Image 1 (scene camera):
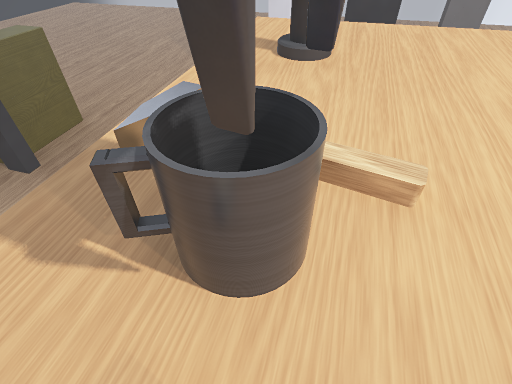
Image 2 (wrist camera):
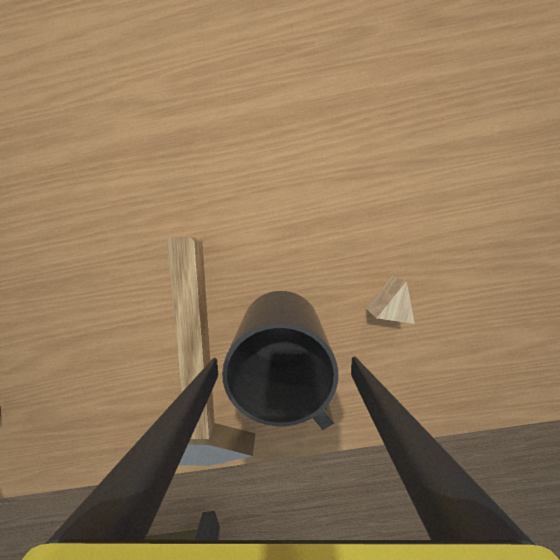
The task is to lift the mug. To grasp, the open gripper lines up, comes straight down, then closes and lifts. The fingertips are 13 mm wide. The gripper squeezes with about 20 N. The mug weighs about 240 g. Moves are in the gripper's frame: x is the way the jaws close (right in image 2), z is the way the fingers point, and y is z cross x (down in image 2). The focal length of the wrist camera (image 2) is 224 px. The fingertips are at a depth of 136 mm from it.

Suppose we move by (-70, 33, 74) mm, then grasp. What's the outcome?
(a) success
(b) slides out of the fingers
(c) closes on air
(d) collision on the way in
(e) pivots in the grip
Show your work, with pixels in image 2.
Open fingertips: (170, 352) and (253, 352)
Their height above the table: 39 mm
Way in: clear.
The fingers overlap it by 49 mm from their tips.
Width at the pads: 4 mm
Once gripped, the pads press on it head-on.
Weight: about 240 g
Center of mass: (284, 348), 44 mm horizontally from the middle of where it's gripped
The pads can hold that.
Answer: a

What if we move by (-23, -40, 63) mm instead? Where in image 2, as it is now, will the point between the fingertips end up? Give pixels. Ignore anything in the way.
(256, 280)

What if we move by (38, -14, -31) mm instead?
(367, 376)
